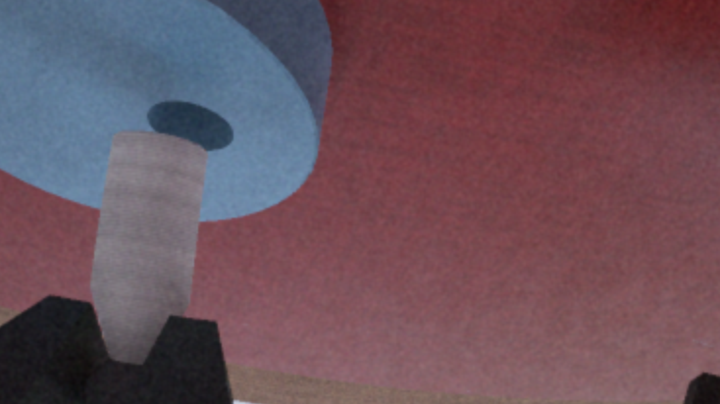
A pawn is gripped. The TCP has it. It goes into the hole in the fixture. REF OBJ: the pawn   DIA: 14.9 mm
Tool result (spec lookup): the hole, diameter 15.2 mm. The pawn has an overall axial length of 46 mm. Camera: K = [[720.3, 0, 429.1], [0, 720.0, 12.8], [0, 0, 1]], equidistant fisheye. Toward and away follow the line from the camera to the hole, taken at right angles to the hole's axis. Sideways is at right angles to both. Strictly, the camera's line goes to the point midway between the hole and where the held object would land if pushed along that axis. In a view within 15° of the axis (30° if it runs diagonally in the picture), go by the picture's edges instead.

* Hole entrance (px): (190, 127)
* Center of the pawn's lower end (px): (160, 143)
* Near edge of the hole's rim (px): (197, 104)
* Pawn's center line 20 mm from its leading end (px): (142, 273)
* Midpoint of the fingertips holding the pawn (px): (140, 340)
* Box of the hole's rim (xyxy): [147, 100, 233, 150]
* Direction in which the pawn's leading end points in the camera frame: [0.05, -0.91, 0.42]
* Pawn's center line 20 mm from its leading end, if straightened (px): (128, 263)
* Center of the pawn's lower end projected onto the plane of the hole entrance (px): (174, 97)
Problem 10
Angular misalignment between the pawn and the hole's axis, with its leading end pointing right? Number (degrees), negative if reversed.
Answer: -6.3
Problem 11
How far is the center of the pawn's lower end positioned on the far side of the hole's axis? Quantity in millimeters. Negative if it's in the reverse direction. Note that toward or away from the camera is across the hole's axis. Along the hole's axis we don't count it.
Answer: -7.5
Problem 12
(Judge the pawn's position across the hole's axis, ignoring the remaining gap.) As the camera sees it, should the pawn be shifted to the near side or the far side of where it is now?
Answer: the far side
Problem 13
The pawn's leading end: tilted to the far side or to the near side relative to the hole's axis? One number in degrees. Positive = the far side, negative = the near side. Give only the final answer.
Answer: -16.0
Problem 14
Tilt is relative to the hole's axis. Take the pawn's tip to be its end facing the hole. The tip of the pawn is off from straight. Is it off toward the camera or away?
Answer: toward
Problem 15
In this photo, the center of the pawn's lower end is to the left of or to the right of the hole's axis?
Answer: Left
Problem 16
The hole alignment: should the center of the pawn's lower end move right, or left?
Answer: Right
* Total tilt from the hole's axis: 17.2 degrees
